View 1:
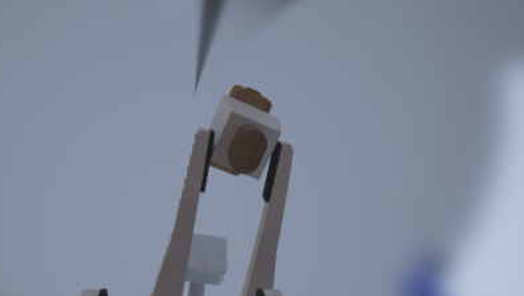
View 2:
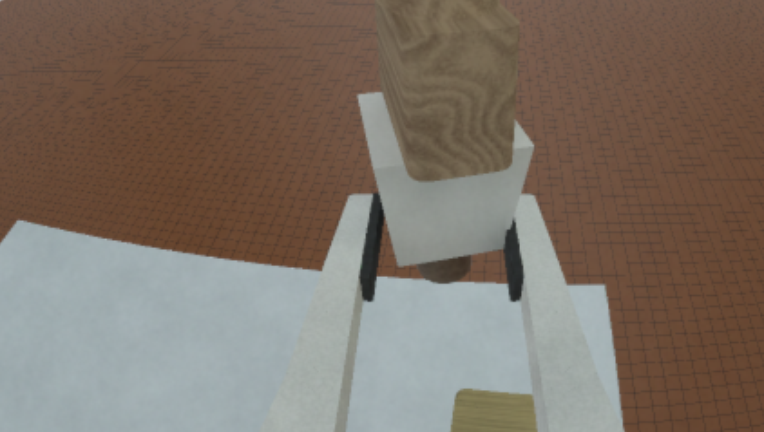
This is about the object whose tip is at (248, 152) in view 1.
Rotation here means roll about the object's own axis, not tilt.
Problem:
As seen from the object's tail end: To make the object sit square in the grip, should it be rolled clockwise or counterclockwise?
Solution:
clockwise
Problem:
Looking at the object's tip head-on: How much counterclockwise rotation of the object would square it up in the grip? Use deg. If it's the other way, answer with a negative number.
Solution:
+13
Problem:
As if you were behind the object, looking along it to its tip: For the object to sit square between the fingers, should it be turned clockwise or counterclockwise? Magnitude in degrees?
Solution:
clockwise, 13 degrees
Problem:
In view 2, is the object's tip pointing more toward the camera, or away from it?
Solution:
away
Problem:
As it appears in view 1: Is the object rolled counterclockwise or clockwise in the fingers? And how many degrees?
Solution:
clockwise, 13 degrees
